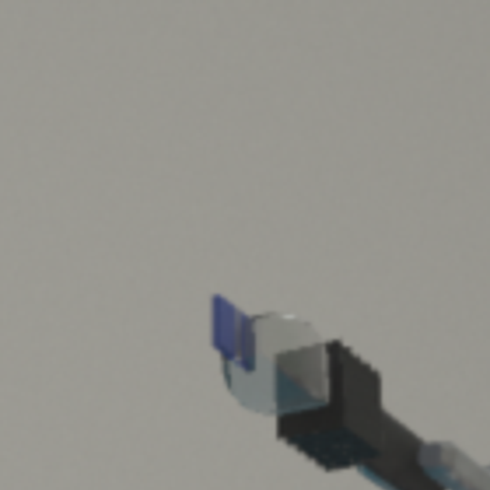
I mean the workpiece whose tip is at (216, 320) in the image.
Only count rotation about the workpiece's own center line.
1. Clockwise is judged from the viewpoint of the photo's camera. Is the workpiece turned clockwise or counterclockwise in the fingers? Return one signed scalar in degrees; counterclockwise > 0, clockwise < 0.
10
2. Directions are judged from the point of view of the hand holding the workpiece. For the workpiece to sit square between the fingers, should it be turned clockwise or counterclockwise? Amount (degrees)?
10 deg counterclockwise
